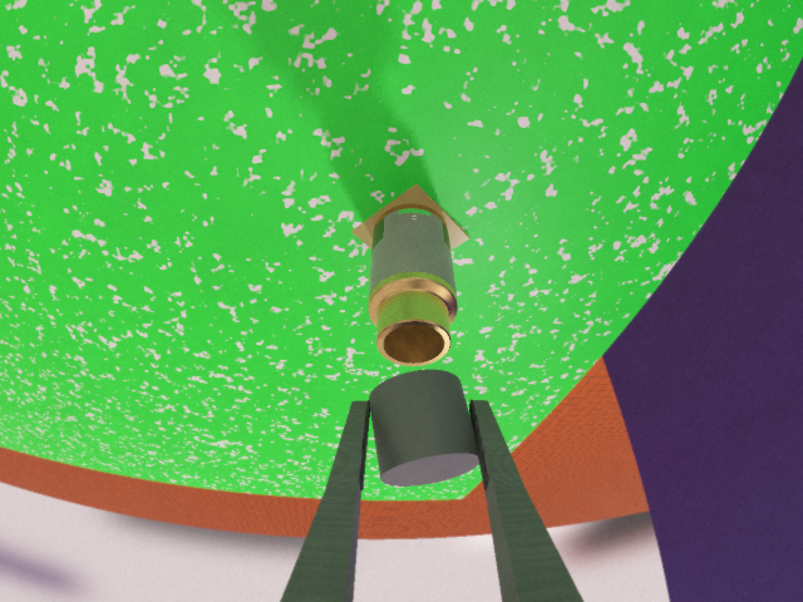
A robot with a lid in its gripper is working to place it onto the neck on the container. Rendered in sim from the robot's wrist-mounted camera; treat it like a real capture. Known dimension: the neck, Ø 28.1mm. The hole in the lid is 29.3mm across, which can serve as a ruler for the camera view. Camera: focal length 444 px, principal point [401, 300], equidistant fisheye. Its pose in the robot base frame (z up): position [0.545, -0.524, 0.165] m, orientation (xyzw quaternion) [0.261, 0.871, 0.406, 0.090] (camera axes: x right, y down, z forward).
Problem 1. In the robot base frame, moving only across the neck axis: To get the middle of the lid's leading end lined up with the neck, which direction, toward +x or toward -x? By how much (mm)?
-x, 0.2 mm
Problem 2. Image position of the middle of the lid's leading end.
[415, 392]
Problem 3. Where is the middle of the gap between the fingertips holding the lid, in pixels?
[420, 405]
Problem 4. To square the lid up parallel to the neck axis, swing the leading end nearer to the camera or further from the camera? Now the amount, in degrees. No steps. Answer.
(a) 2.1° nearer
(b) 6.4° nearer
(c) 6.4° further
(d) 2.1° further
c
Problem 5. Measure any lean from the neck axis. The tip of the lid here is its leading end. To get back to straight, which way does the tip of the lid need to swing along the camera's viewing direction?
Away from the camera
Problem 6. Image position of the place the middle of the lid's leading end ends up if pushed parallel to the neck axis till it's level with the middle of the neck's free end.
[414, 346]
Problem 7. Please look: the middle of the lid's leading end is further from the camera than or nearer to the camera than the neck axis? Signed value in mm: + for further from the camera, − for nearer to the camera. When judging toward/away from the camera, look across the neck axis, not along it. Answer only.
0.5
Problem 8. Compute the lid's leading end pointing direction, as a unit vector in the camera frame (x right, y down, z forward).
[-0.16, -0.77, 0.61]
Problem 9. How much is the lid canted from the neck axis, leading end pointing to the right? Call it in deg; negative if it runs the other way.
-8.9
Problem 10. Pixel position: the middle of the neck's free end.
[413, 345]
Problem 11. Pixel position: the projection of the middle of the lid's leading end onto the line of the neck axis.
[415, 392]
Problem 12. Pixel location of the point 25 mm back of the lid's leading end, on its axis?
[429, 460]
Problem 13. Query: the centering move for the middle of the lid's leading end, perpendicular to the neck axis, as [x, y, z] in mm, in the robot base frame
[-0.2, -0.5, 0.0]
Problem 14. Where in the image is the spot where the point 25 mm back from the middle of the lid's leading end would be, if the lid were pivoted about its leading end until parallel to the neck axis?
[416, 458]
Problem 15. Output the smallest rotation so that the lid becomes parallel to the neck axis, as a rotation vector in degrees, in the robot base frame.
[10, 5, 0]
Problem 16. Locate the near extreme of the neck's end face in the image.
[413, 321]
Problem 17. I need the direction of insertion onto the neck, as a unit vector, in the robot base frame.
[-0.01, 0.08, -1.00]
